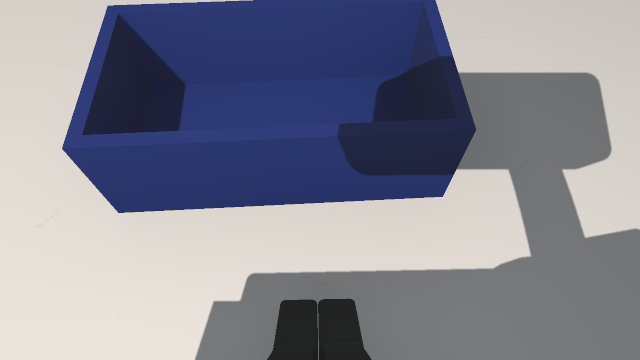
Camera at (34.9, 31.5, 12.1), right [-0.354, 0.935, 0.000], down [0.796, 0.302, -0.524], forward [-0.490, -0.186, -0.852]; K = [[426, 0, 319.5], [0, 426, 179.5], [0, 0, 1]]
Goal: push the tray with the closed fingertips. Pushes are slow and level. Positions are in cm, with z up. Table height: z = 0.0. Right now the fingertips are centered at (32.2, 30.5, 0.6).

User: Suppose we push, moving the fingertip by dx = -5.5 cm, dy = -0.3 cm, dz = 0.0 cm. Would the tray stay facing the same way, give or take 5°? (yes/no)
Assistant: no
